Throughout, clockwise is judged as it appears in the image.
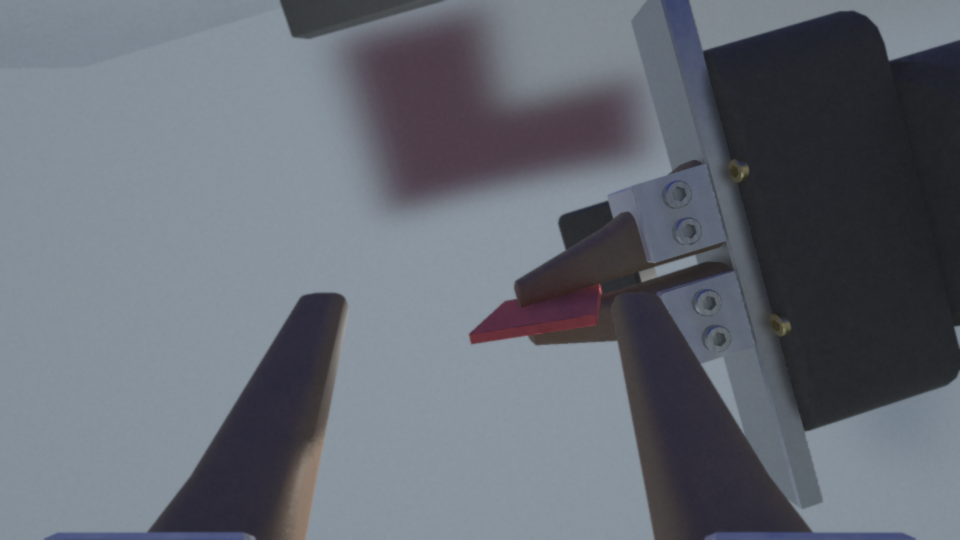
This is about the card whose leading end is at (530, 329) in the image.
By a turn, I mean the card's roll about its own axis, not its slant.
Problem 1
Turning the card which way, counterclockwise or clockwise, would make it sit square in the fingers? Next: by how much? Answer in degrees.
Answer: counterclockwise, 4°
